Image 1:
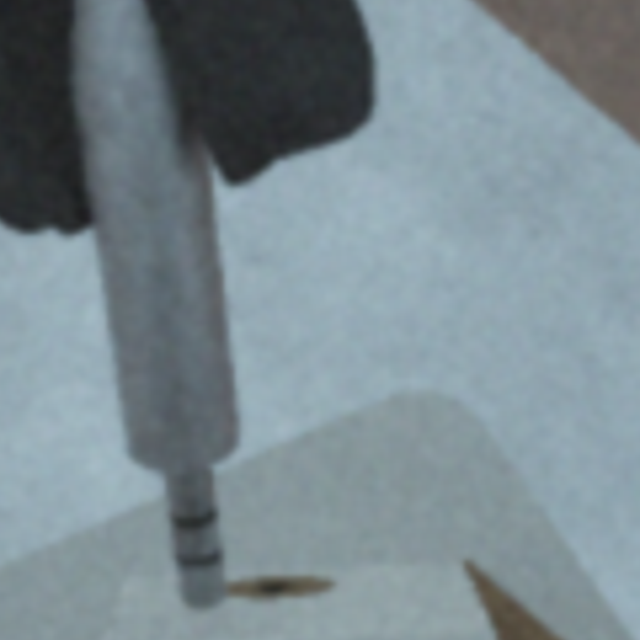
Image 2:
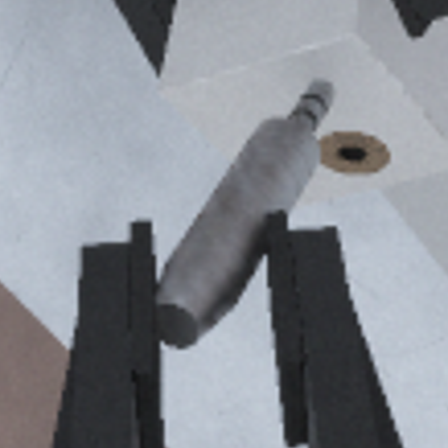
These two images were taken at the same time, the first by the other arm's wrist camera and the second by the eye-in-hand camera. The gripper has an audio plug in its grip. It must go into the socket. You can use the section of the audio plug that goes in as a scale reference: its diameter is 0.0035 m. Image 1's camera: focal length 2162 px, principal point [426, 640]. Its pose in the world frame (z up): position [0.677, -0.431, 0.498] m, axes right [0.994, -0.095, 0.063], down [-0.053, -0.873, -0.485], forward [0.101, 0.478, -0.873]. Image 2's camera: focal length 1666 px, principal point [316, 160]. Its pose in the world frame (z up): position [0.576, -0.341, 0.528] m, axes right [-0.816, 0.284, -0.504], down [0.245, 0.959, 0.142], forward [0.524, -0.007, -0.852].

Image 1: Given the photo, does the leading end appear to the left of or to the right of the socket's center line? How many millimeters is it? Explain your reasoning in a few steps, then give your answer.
Leading end at [204, 601], socket at [275, 587]
Gap along the axis ≈ 2.0 mm
Pushed straight in, it lands at [206, 627]
Its miss has a component of 71.7 px to the left
Scale that way ≈ 12.86 px/mm
Offset = 71.7 / 12.86 = 5.6 mm
=> Left, 5.6 mm

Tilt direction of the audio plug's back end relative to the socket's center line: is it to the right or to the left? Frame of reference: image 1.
Left

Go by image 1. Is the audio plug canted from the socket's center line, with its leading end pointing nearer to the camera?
No

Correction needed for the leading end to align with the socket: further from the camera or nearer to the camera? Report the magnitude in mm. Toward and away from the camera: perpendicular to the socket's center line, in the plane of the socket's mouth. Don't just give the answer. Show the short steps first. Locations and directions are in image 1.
Image 1: leading end at [204, 601], socket at [275, 587]
Image 2: leading end at [322, 90], socket at [352, 153]
Let g be the gap along the axis, d the offset away from image 1's camera, and s the offset to the right in image 1
s ≈ -5.6 mm
In image 1 it looks -0.8 mm out along the axis: 0.98 g + 0.18 d = -0.8
In image 2 it looks -4.4 mm across the axis (right is positive): 0.6 d - 0.8 s = -4.4
Solving: g = 1.9 mm, d = -14.8 mm
=> Further, 14.8 mm

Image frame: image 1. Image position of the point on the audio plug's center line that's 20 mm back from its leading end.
[173, 368]

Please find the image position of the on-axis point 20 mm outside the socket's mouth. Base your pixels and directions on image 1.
[264, 340]

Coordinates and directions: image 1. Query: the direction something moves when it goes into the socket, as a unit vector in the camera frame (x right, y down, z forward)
[0.03, 0.98, 0.21]

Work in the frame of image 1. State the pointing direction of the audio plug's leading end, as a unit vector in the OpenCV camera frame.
[0.04, 0.79, 0.61]

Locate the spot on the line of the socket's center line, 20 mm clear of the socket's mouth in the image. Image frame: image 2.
[334, 289]

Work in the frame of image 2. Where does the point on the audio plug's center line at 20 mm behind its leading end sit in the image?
[269, 175]

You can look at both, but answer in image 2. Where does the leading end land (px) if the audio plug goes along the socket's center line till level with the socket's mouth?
[324, 77]

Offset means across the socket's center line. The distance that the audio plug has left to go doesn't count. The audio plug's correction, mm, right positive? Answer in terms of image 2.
4.6 mm

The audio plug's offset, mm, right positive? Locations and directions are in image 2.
-4.6 mm
